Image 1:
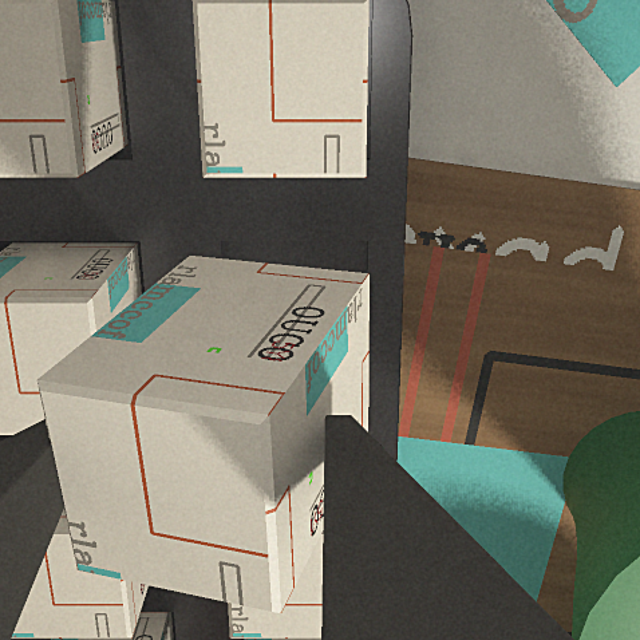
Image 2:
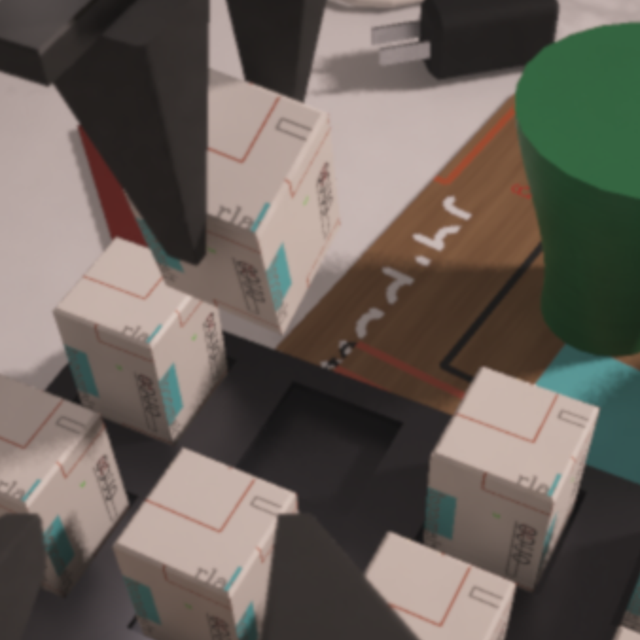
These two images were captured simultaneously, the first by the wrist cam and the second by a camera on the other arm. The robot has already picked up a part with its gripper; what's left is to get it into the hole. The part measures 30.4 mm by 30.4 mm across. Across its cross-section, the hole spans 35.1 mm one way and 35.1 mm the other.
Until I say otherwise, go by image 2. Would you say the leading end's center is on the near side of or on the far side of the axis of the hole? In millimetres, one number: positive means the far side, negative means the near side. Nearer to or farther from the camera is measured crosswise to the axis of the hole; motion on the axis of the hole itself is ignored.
+8.4
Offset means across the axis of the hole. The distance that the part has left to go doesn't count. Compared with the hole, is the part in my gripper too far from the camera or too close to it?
It's too far from the camera.
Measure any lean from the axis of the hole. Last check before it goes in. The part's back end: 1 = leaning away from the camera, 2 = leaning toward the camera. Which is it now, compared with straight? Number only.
2
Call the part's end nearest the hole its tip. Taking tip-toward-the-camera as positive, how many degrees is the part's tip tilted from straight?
-18 degrees
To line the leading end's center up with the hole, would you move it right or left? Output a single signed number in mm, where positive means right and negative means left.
+12.4
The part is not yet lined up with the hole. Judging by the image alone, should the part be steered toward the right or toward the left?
Toward the right
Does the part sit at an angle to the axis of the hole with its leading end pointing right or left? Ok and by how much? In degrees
4° right
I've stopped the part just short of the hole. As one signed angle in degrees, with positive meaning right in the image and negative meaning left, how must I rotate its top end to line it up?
4°
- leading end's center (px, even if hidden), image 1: (283, 347)
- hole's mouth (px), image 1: (294, 312)
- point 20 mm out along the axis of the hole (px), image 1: (291, 340)
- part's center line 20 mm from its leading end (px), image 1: (237, 405)
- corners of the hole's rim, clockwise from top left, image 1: (218, 240), (368, 240), (365, 378), (226, 378)
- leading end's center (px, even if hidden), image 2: (254, 257)
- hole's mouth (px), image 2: (319, 446)
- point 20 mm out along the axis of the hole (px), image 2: (316, 400)
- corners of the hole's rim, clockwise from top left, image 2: (293, 380), (404, 422), (348, 517), (232, 470)
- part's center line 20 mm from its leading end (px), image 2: (242, 213)
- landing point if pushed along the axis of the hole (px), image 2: (272, 425)
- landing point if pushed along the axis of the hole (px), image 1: (296, 251)
